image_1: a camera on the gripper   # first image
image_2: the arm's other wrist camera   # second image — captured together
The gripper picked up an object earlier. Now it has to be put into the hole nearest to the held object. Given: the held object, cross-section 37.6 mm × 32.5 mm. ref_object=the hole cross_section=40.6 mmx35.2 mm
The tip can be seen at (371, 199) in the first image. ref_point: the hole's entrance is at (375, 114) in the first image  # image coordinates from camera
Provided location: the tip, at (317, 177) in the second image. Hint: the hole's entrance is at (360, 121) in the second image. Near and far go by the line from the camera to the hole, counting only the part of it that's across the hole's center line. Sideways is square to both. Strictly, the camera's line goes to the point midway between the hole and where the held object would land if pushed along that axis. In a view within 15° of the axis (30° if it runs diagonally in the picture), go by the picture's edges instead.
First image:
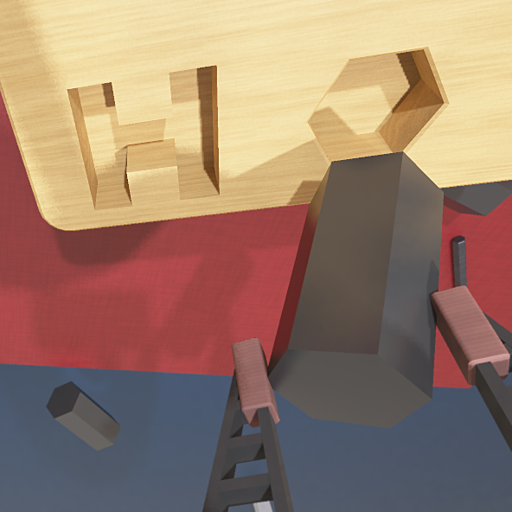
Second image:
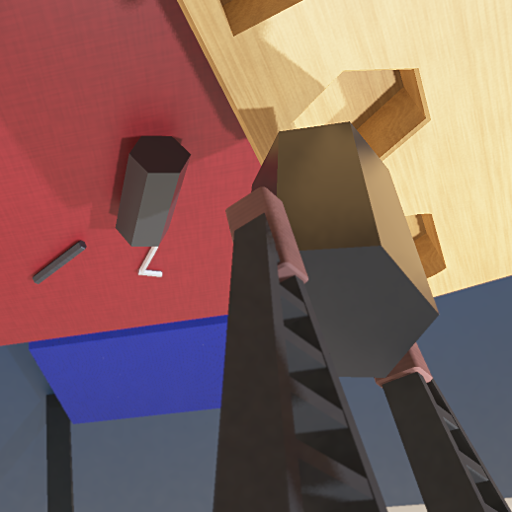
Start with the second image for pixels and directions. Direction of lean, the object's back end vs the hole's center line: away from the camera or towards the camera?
Towards

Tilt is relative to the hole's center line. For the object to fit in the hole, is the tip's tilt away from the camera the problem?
Yes

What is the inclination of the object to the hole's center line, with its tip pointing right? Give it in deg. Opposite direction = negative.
5

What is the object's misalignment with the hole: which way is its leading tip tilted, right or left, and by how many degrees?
Right, 5 degrees

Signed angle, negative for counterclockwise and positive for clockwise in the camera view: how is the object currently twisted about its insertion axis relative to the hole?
-16°

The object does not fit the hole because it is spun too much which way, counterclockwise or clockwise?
counterclockwise
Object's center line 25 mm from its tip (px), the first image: (362, 257)
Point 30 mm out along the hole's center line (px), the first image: (410, 164)
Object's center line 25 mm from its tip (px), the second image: (321, 215)
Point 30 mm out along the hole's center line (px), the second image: (394, 183)
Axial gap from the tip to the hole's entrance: 20.3 mm
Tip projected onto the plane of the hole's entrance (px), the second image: (300, 137)
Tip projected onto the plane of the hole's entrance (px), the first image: (353, 165)
